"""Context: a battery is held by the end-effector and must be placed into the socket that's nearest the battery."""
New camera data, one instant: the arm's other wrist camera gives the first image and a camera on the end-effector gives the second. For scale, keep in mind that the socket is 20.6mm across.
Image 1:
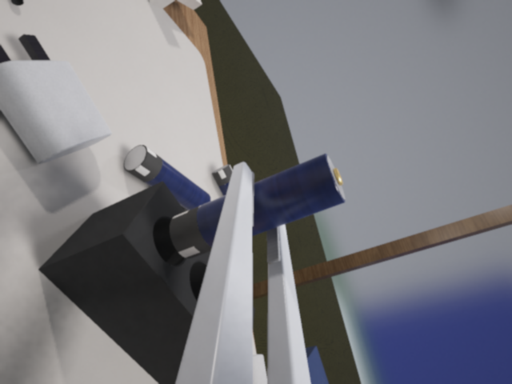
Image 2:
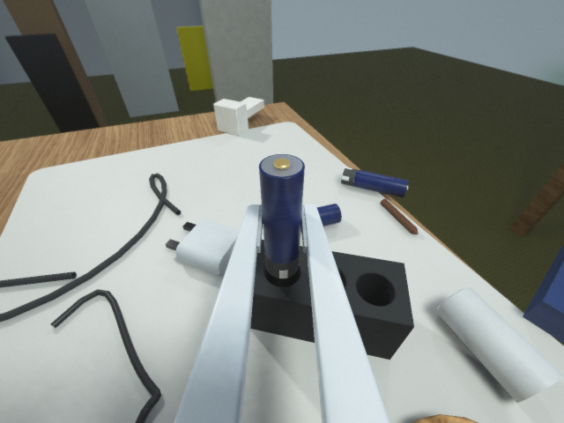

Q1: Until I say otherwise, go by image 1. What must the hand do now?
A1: It's lined up and straight, so slide it straight in.
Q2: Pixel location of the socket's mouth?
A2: (171, 241)
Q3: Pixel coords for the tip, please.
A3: (183, 236)
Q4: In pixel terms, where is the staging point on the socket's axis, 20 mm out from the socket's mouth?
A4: (211, 225)
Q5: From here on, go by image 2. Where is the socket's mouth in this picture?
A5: (282, 271)
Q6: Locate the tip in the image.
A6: (282, 265)
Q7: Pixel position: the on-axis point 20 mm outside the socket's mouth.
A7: (282, 248)
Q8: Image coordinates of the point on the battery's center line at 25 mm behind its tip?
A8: (282, 234)
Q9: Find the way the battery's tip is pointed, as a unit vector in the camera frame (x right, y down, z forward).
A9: [0.00, 0.75, 0.67]
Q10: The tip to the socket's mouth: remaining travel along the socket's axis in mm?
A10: 6.7 mm
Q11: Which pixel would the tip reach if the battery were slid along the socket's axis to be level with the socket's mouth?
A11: (282, 272)
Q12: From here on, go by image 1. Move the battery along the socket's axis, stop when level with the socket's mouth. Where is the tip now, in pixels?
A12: (170, 242)
